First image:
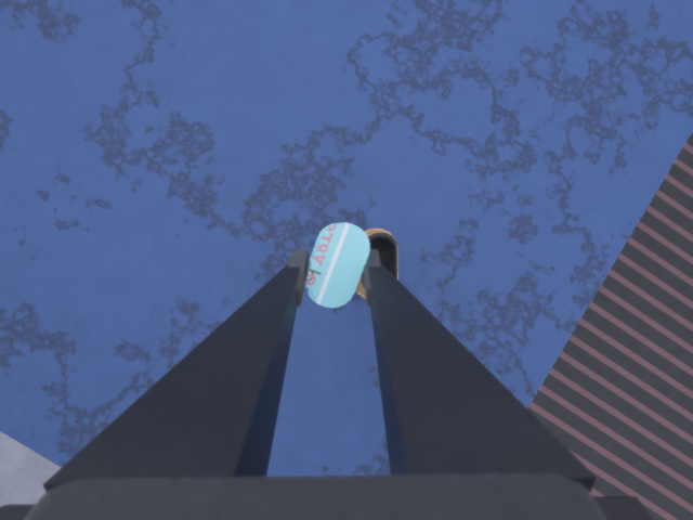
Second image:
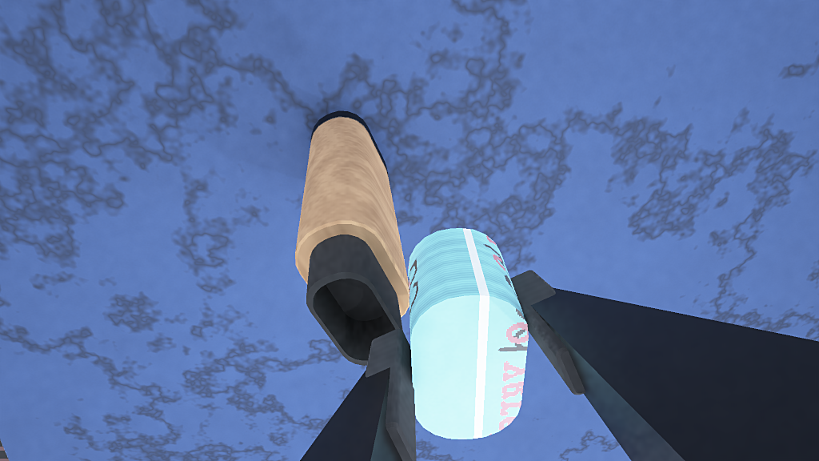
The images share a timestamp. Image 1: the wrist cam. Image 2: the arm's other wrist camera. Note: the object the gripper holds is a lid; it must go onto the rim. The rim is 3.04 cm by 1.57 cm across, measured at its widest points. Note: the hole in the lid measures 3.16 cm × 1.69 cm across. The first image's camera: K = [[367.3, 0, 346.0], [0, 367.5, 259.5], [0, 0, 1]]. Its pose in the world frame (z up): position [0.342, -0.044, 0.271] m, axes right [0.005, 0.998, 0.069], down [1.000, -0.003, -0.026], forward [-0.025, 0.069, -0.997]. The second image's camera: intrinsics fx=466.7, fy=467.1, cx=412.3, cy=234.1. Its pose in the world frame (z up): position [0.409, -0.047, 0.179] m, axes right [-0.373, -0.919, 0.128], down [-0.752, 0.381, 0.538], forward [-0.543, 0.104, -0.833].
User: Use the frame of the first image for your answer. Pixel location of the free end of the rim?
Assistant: [381, 264]
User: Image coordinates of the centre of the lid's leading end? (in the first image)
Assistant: [332, 260]
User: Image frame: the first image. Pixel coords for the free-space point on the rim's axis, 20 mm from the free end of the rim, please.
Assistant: [388, 263]
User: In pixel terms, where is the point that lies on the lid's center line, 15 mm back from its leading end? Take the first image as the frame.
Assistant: [335, 263]
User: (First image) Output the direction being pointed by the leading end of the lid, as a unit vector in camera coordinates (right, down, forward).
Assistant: [-0.14, -0.08, 0.99]
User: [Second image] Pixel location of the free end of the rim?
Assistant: [357, 322]
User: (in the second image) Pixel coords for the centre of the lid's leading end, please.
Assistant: [454, 296]
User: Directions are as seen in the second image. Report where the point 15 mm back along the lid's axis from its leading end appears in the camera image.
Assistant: [462, 341]
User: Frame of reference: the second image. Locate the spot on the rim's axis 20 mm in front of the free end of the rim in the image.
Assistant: [360, 393]
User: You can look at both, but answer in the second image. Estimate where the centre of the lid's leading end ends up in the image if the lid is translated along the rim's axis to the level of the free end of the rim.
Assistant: [452, 290]
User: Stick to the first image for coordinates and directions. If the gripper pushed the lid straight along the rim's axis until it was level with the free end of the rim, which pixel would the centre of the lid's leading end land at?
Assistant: [332, 260]
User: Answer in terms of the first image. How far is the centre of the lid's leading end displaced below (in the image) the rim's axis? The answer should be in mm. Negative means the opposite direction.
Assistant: -1.7
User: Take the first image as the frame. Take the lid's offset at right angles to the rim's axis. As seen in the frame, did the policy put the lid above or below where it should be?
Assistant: Above
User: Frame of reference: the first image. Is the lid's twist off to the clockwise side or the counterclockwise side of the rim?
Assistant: clockwise
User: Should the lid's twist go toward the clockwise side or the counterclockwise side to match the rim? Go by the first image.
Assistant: counterclockwise
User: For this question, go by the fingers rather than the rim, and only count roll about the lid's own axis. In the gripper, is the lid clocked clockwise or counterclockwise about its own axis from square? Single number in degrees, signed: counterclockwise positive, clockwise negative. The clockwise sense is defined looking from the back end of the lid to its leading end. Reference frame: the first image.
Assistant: -21
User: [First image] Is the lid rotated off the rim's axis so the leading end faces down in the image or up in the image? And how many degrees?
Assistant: 6° up
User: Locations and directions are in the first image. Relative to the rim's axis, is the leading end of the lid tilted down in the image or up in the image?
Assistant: up
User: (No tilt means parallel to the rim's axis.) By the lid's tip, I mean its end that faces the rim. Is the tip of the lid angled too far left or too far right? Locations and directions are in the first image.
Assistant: Too far left
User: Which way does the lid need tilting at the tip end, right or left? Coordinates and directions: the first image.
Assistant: Right
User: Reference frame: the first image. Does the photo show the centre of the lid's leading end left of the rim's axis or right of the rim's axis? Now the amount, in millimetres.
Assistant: 23.3 mm left
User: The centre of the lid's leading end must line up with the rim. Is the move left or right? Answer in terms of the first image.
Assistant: right
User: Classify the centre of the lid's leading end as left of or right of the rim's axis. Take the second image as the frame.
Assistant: right
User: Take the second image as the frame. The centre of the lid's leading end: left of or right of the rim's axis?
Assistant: right
